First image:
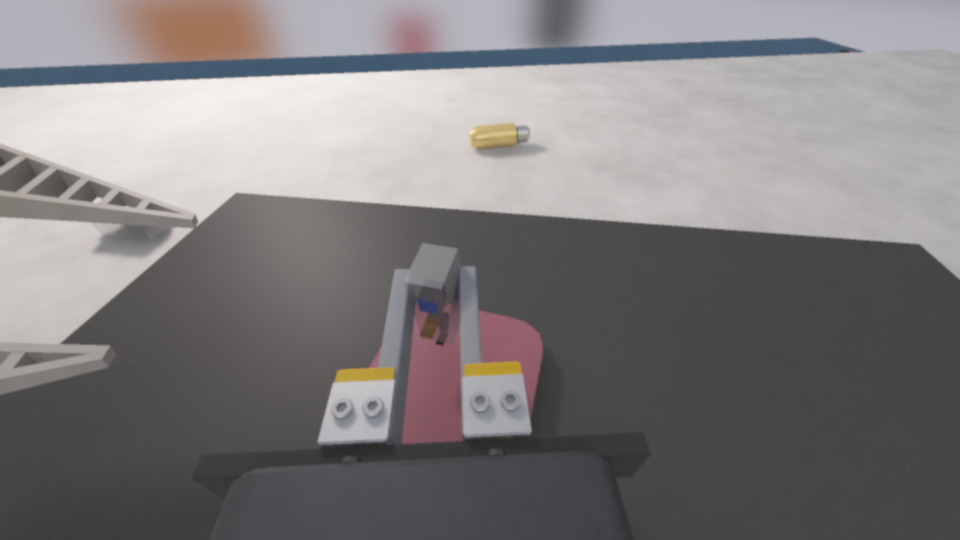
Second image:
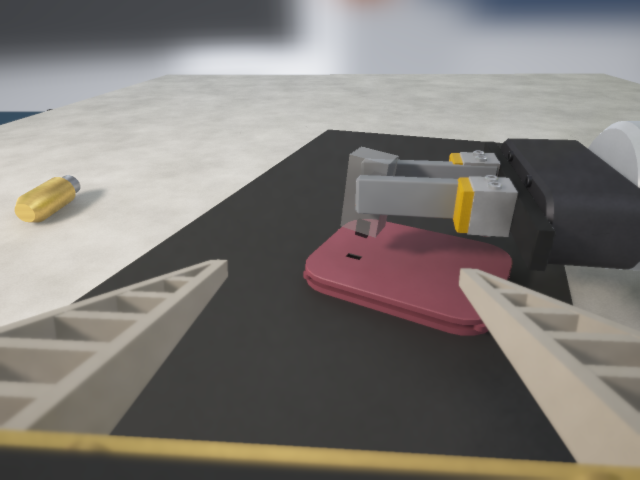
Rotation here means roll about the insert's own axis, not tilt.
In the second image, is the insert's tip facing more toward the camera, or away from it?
Away
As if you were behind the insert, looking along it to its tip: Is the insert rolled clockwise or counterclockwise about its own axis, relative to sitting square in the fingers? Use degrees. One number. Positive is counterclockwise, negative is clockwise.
-18
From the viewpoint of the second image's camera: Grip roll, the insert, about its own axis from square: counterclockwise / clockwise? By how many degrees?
18° clockwise
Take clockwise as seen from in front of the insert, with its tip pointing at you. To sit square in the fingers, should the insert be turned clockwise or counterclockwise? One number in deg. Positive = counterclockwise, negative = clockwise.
-18
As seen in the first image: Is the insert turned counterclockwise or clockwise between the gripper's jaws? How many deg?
18° clockwise
